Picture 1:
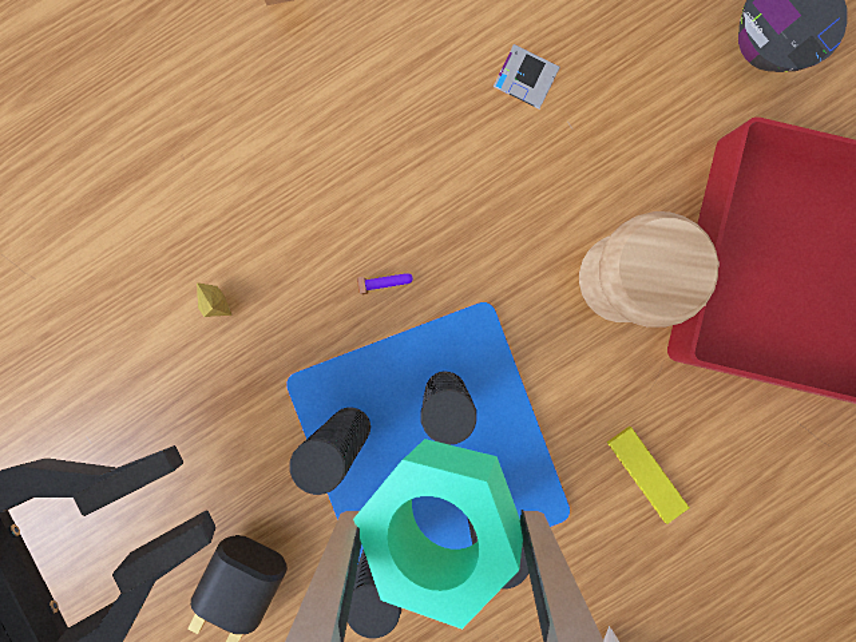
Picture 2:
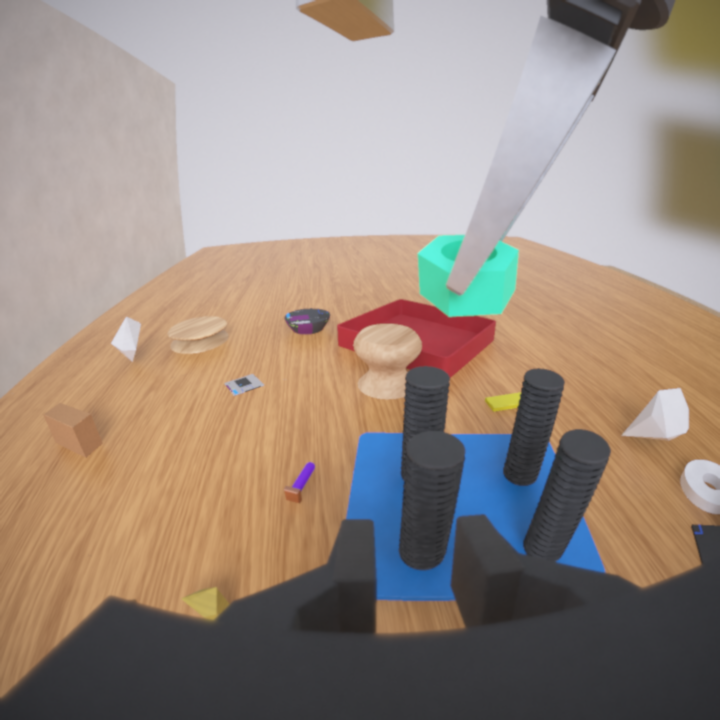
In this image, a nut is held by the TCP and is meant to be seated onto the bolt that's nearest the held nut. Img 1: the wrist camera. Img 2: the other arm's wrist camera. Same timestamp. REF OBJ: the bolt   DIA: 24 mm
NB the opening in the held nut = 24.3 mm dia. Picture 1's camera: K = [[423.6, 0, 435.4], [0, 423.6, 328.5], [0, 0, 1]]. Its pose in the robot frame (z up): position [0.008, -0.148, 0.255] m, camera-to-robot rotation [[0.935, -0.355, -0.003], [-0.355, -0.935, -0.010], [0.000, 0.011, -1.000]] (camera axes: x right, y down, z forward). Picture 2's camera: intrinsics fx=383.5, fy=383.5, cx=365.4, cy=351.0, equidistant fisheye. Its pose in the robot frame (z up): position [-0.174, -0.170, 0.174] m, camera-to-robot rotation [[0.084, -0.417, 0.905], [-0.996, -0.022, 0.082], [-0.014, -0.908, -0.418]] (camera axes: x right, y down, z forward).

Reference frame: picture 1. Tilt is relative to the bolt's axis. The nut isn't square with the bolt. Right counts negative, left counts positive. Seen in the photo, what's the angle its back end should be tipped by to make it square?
-15°

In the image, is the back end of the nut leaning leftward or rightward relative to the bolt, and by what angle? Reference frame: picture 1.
Leftward, 15°

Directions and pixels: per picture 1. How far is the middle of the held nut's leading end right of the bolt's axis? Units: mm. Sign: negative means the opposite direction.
-2.9

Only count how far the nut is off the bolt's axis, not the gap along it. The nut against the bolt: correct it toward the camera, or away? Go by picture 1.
toward the camera
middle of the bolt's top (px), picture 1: (449, 417)
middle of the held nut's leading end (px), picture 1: (450, 508)
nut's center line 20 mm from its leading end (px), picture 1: (432, 542)
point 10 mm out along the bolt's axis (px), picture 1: (449, 423)
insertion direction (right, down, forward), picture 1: [0.00, -0.01, 1.00]
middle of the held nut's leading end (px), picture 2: (468, 292)
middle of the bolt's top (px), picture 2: (427, 375)
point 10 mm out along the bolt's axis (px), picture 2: (428, 358)
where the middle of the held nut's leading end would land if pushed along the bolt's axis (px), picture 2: (459, 383)
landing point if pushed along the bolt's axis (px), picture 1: (446, 459)

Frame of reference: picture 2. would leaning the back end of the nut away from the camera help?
yes

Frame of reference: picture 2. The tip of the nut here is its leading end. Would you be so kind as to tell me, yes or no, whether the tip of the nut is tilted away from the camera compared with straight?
Yes
